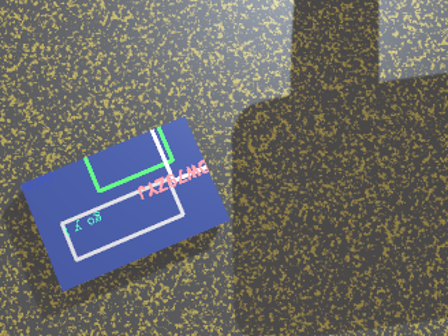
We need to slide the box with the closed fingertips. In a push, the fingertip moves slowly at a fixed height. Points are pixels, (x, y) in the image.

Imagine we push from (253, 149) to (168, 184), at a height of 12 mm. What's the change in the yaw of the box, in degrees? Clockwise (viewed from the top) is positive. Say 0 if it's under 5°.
0
